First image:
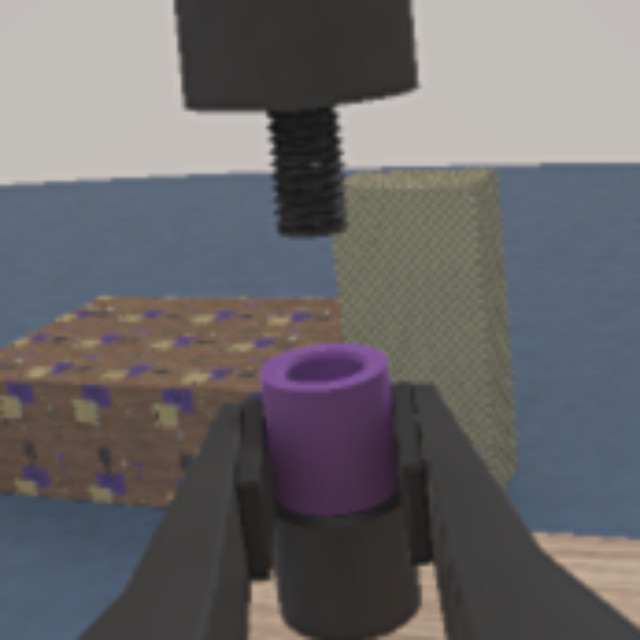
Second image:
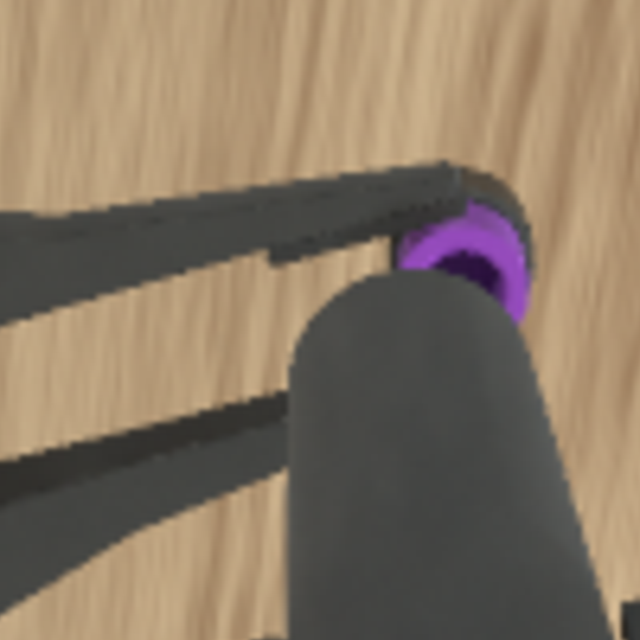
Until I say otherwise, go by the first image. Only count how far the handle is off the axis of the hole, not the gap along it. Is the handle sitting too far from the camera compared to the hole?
No
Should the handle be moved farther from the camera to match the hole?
Yes
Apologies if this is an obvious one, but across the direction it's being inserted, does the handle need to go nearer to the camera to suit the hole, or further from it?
further
